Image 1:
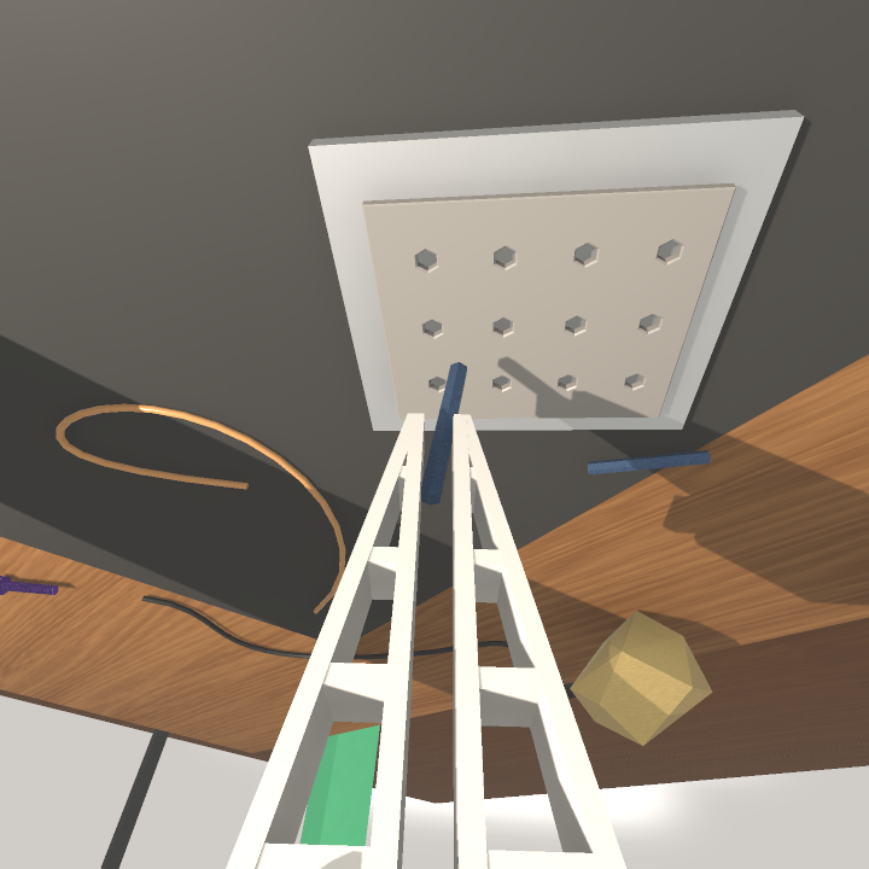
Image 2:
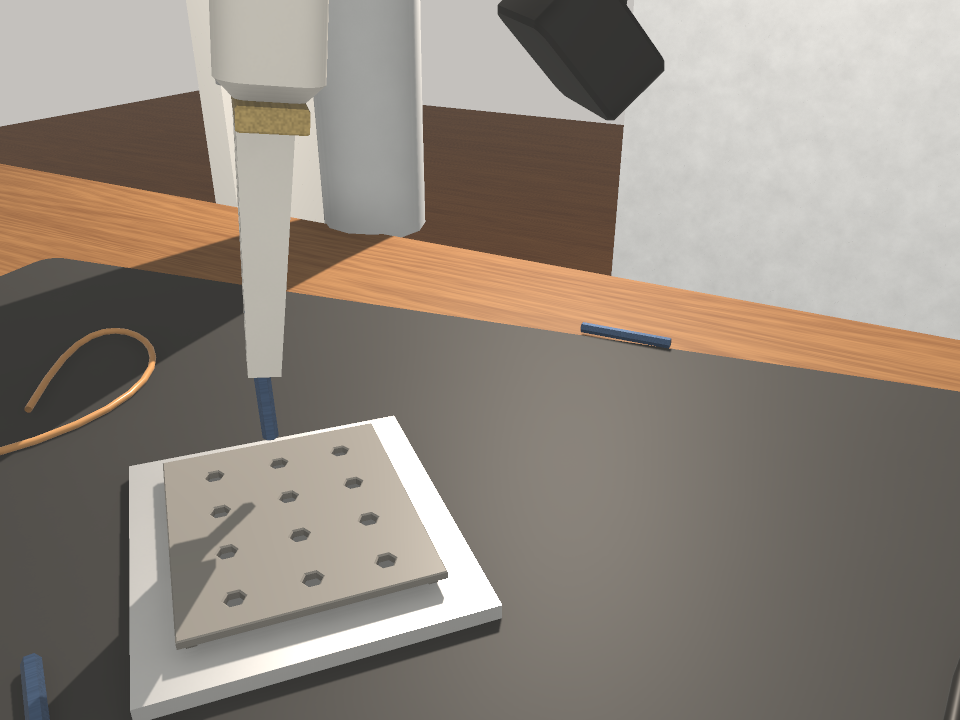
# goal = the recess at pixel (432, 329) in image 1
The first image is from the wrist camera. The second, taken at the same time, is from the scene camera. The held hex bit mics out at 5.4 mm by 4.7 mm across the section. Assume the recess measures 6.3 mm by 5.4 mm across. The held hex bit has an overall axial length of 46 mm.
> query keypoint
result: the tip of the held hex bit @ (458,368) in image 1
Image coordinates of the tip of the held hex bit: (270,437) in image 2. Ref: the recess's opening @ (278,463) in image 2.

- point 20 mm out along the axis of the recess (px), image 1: (428,371)
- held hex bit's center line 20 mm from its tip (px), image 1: (447,417)
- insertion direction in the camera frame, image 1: [0.06, -0.73, 0.68]
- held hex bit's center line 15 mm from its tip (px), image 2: (265,397)
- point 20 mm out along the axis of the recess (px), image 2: (272,415)
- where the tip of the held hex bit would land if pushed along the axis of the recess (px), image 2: (276,477)
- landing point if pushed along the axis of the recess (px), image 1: (460,334)
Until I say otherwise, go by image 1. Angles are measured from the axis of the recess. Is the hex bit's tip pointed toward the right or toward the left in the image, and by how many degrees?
Toward the right, 6°
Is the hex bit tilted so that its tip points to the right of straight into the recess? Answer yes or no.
yes
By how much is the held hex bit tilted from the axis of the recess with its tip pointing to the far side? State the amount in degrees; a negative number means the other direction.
-1
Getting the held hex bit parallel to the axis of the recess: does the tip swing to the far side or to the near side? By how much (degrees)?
1 degree to the far side
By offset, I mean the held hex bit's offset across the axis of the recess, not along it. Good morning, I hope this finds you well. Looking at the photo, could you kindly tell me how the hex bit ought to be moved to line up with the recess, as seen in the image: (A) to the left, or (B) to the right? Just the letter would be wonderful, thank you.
A
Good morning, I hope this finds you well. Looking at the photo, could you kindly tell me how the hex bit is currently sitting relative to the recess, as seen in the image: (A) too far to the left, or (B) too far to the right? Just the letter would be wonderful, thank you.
B
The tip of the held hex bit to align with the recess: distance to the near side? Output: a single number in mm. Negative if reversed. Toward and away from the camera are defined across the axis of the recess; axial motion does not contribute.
1
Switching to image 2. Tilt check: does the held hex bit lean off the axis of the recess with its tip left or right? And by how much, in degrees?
0 degrees
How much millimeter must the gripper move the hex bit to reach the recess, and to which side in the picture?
1 mm to the right
